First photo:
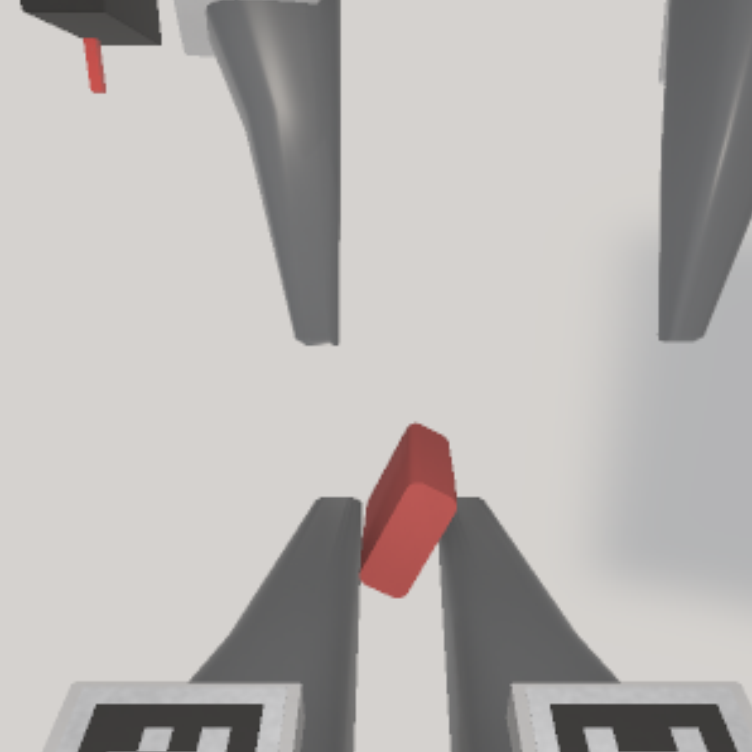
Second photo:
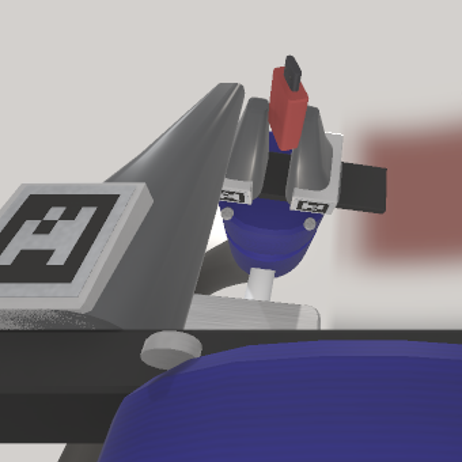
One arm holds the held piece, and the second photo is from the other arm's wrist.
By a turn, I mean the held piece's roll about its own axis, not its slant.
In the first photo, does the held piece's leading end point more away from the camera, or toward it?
Away
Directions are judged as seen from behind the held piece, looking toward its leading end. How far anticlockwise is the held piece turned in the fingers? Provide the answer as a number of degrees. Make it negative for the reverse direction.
-27
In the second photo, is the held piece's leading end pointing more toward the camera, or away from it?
Toward
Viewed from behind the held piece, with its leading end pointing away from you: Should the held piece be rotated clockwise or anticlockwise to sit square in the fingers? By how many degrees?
Anticlockwise, 27°
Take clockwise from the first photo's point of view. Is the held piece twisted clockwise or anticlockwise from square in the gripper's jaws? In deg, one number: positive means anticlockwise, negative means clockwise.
-27
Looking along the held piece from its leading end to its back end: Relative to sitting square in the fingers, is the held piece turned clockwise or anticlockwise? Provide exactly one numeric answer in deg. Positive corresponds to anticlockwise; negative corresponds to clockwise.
+27
